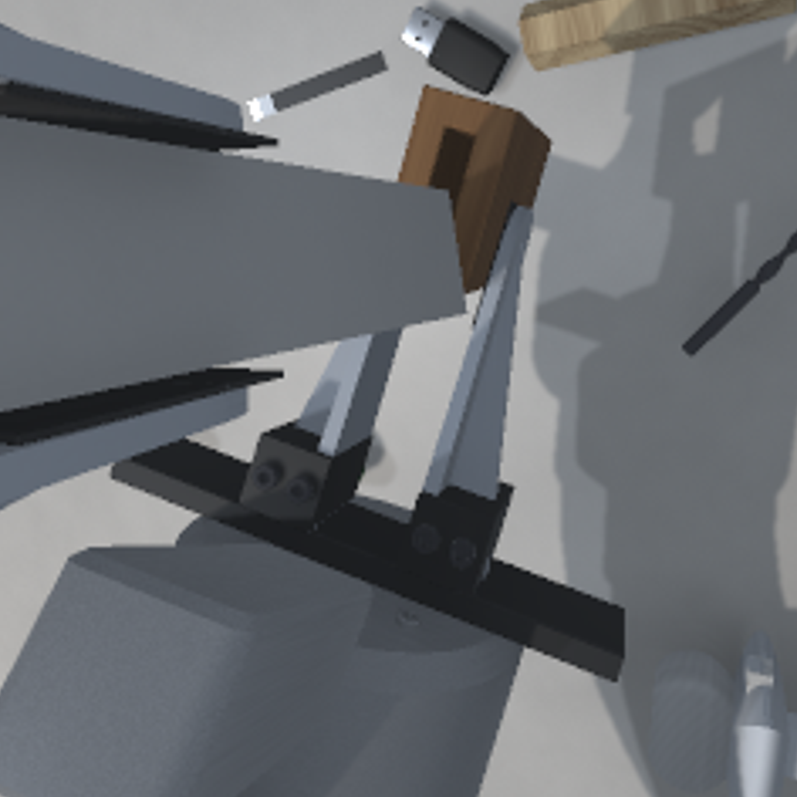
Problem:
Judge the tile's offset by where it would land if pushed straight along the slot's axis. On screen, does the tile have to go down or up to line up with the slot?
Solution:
Up
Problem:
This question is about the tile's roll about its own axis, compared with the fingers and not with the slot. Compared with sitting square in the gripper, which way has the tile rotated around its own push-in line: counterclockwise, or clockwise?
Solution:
It has rotated counterclockwise, by 8.2 degrees.
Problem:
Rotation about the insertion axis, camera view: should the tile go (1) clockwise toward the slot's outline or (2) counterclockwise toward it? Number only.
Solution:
1
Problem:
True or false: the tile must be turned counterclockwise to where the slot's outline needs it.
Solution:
False
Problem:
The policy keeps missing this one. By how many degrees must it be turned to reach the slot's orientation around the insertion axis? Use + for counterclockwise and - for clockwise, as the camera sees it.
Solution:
-26.6°
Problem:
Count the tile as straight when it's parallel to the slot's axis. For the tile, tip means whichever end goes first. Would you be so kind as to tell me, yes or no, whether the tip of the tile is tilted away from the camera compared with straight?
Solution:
No
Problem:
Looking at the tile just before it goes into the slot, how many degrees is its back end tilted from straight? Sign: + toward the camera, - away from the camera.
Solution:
-9.9°
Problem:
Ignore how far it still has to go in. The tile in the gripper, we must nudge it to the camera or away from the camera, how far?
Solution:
Away from the camera, 1 mm.
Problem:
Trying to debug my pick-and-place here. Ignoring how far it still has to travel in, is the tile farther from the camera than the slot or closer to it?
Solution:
Closer
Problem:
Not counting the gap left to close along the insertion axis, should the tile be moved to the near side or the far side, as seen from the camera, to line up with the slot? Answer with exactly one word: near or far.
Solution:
far
